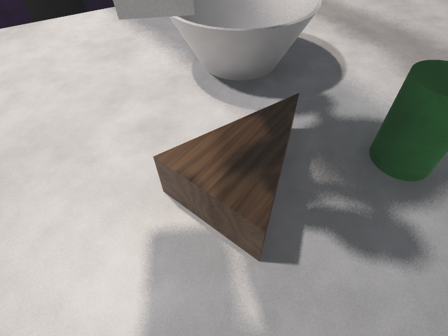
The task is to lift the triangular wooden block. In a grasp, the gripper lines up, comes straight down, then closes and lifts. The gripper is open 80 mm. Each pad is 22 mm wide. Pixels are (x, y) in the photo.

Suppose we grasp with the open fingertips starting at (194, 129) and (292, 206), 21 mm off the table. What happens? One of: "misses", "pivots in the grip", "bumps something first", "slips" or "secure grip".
secure grip
